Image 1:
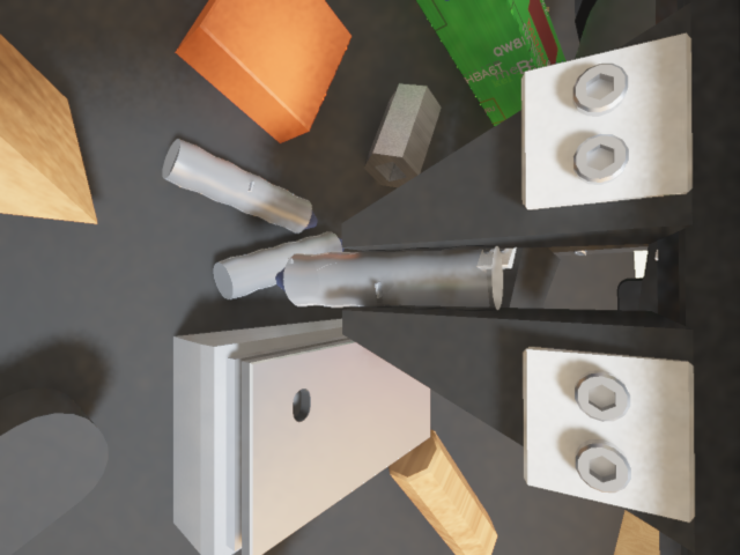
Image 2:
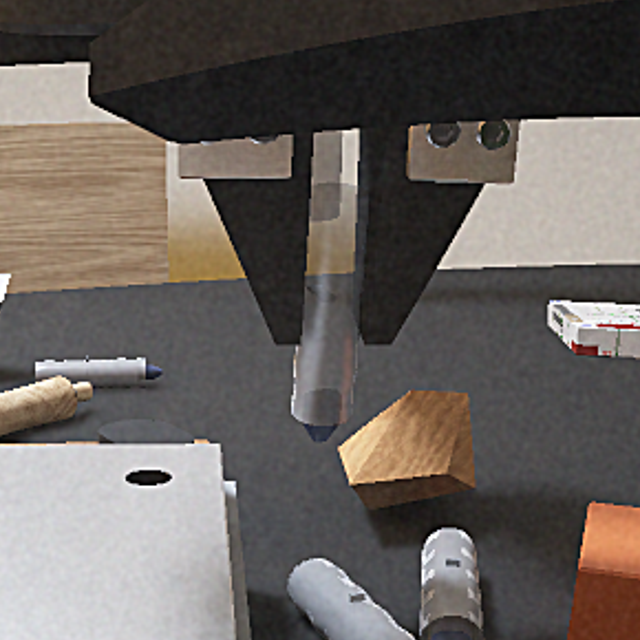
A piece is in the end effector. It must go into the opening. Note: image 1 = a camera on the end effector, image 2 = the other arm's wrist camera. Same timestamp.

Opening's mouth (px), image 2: [148, 477]
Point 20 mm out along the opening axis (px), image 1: [364, 423]
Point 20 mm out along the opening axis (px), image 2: [145, 371]
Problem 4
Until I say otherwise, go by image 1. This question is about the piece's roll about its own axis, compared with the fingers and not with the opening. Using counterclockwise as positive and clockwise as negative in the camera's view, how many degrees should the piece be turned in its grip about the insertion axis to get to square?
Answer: -20°
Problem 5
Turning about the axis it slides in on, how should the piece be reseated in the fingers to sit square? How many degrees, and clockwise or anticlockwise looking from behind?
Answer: 20 degrees clockwise
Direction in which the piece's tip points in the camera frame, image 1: [-0.88, 0.01, 0.47]
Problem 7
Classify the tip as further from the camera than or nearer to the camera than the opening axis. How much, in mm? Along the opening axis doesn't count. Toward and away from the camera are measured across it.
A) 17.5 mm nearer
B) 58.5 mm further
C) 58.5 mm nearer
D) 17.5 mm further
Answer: A
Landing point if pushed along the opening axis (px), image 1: [270, 279]
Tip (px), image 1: [279, 279]
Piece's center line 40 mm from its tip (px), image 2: [334, 235]
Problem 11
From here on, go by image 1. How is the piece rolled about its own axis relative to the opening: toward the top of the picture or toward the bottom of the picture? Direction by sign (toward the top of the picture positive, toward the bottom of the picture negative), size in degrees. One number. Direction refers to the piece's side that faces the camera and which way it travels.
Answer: -20
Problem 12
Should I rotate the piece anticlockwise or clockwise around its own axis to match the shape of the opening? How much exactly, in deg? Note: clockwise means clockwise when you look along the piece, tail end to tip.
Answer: Clockwise, 20 deg
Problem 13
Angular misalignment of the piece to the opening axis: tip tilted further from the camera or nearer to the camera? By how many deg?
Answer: Nearer, 8 deg
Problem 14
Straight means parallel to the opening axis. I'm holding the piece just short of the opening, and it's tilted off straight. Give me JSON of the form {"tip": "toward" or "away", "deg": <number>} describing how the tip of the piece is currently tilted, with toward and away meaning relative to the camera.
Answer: {"tip": "toward", "deg": 8}
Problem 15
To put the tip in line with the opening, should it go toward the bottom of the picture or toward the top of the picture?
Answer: Down
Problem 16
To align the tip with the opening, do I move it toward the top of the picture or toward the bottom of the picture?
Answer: Down
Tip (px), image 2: [319, 439]
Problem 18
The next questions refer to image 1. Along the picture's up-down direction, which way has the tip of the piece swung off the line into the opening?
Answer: Downward
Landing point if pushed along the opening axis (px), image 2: [319, 453]
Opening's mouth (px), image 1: [301, 405]
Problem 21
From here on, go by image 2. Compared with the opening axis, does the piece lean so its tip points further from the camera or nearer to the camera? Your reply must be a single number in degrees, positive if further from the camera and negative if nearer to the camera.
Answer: 9
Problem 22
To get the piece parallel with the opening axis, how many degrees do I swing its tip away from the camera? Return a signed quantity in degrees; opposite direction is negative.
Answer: -9
